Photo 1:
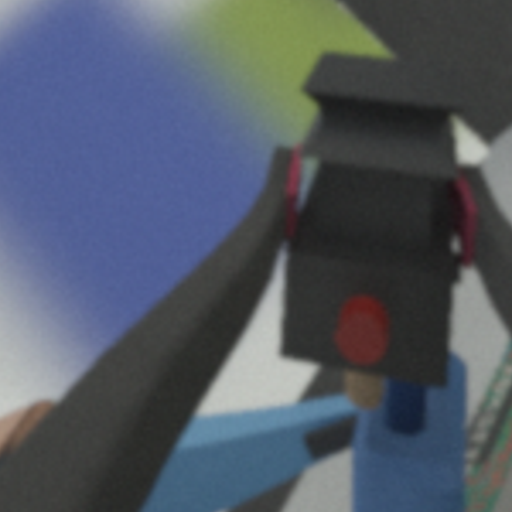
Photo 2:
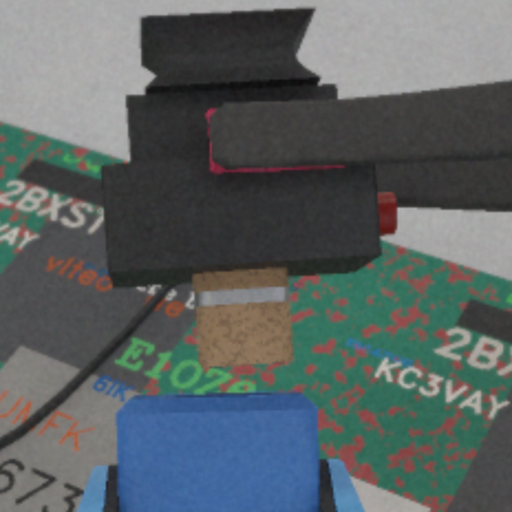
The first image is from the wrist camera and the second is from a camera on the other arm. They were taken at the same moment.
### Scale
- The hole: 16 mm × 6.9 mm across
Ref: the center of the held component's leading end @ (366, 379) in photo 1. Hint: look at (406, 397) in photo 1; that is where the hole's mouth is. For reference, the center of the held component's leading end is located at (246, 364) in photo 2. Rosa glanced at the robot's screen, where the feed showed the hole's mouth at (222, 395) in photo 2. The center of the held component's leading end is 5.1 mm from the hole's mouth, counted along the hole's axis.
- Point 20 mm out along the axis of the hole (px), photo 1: (407, 287)
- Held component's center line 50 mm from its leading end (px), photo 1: (384, 90)
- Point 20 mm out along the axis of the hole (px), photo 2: (219, 274)
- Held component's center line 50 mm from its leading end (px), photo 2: (224, 53)
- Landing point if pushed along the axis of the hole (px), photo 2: (247, 396)
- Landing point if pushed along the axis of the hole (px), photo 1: (366, 407)
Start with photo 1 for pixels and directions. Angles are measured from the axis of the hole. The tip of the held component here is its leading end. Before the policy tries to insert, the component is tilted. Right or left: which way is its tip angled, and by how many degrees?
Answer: Left, 3 degrees
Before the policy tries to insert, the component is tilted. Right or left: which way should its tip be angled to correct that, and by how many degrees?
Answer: Right, 3 degrees
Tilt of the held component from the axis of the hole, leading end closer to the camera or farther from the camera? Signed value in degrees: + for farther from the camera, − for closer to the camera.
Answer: -2
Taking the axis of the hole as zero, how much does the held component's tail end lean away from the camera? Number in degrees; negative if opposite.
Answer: 2
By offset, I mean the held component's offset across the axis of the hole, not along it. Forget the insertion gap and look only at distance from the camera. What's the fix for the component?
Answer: Move it away from the camera.
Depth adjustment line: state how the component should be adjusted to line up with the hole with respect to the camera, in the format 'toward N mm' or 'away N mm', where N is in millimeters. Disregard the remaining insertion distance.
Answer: away 3 mm
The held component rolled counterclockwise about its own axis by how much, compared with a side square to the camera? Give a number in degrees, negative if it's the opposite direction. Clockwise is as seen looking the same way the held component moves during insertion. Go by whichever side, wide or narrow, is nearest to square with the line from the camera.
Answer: -2
